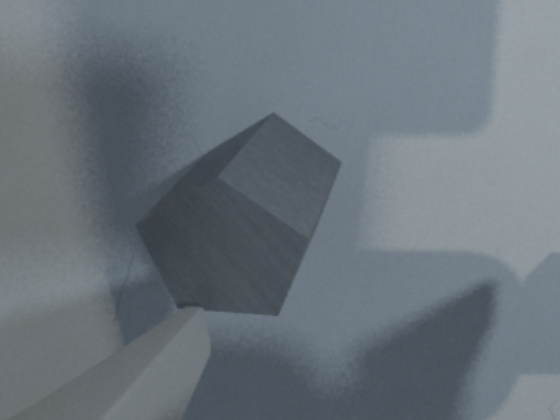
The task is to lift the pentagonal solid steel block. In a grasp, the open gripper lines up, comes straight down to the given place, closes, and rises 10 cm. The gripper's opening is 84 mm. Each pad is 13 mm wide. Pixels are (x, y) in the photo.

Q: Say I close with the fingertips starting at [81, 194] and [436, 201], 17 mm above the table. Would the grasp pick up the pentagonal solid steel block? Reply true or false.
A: true
